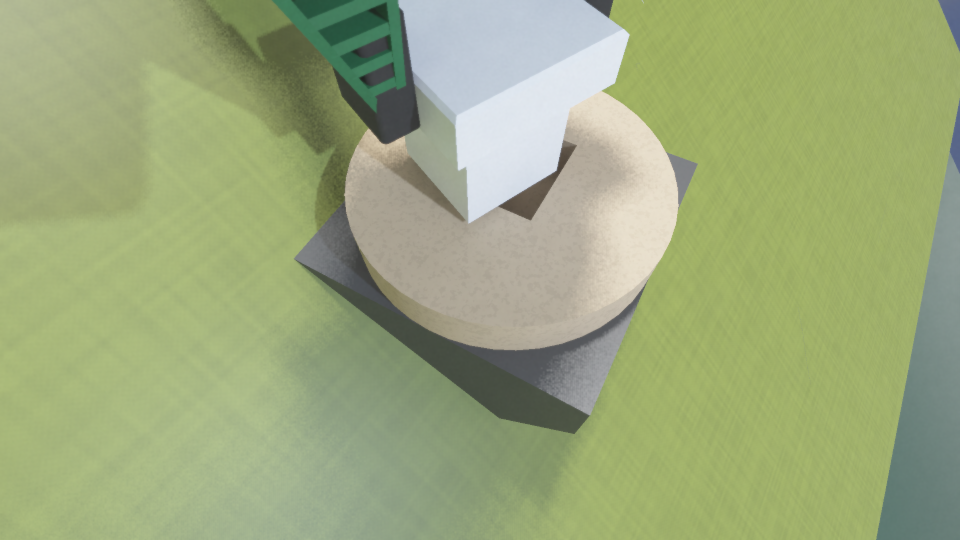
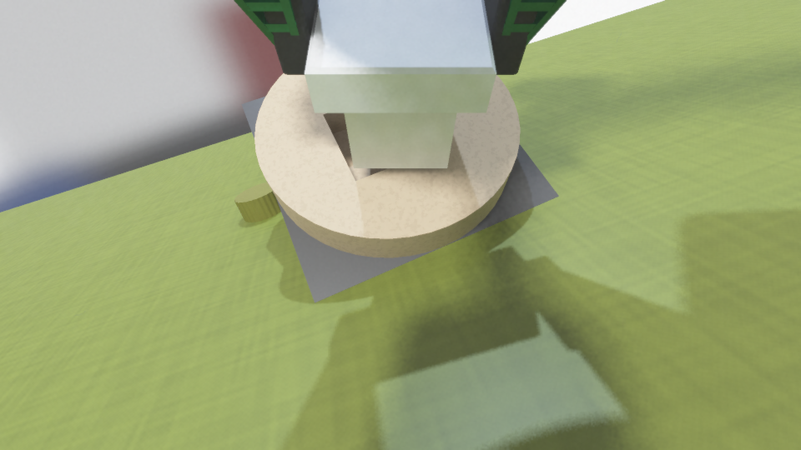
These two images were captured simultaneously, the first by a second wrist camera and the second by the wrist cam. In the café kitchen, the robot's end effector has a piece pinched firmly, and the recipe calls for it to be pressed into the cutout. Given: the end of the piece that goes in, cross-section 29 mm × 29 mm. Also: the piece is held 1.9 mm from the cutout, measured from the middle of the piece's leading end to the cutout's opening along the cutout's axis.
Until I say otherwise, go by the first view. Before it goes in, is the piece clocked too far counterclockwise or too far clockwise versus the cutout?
clockwise

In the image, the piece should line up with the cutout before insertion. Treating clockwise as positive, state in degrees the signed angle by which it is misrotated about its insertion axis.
+24.7°

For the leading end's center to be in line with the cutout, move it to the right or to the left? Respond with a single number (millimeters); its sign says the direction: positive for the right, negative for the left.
6.8

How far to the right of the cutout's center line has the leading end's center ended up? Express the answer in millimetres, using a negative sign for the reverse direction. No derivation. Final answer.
-6.8

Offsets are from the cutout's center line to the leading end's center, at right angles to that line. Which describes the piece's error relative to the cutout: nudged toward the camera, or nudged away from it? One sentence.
It's nudged toward the camera.

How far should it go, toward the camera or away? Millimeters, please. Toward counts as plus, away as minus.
-2.2 mm

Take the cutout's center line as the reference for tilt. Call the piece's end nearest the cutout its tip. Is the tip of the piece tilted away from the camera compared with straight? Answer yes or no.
yes
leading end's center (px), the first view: (481, 161)
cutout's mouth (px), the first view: (505, 161)
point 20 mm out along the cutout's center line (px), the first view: (509, 102)
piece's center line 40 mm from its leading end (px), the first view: (481, 23)
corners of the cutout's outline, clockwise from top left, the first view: (484, 110), (577, 145), (530, 220), (430, 177)
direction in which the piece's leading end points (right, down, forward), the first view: [0.00, 0.48, 0.88]
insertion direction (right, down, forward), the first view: [0.01, 0.50, 0.86]
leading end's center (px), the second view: (400, 132)
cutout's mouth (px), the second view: (380, 130)
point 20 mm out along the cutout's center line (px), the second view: (376, 84)
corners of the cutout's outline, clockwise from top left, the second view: (323, 114), (402, 87), (441, 148), (355, 181)
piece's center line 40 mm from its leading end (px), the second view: (400, 17)
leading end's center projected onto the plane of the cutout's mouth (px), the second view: (400, 136)
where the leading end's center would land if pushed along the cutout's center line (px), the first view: (481, 166)
